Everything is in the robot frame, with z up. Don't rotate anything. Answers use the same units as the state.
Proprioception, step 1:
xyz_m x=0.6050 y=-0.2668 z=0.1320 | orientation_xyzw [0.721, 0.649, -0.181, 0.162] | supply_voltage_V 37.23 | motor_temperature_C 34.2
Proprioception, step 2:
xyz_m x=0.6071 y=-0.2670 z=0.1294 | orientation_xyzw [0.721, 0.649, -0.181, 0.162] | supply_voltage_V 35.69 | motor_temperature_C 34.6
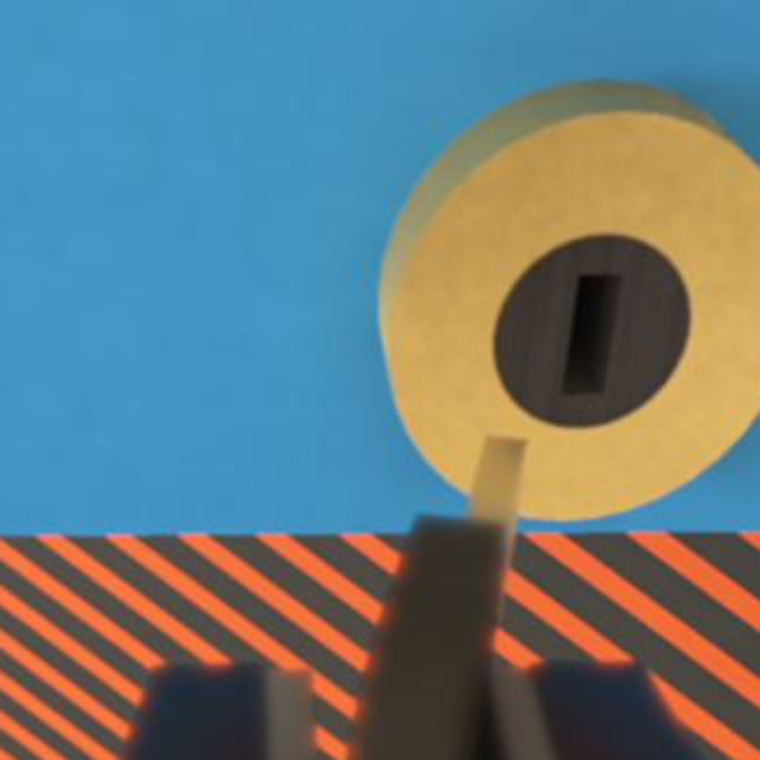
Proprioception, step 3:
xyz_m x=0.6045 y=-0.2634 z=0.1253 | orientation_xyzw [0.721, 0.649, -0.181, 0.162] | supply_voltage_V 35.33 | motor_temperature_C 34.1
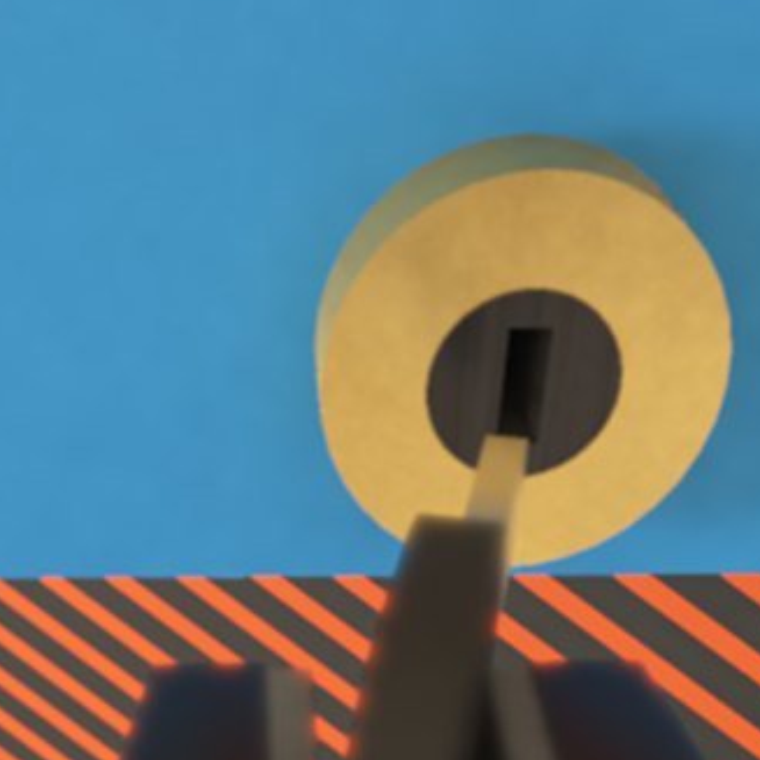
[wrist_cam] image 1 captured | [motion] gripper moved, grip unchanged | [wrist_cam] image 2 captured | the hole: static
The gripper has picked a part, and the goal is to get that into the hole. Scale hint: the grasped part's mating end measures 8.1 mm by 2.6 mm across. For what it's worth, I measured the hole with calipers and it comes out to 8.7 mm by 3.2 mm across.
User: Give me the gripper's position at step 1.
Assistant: x=0.6050 y=-0.2668 z=0.1320
